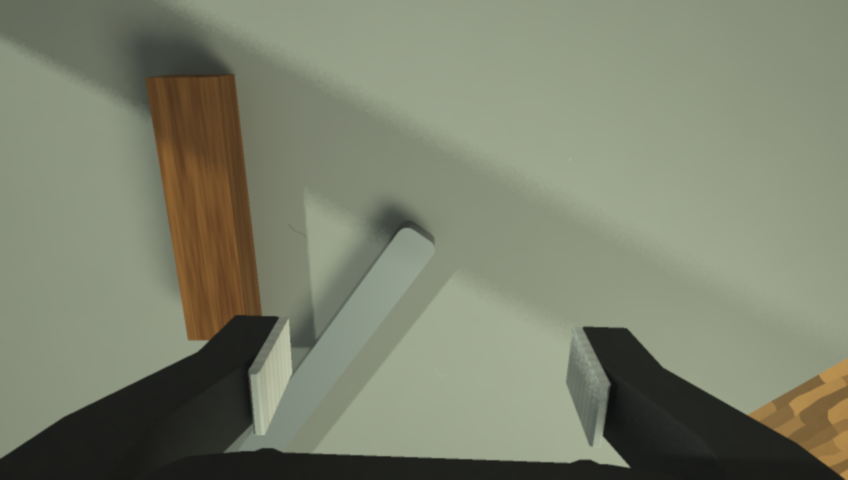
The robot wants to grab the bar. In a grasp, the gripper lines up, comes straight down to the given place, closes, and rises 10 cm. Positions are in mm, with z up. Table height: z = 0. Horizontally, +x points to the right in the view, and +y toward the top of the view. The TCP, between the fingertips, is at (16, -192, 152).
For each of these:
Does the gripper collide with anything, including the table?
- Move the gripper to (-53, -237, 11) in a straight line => Yes.
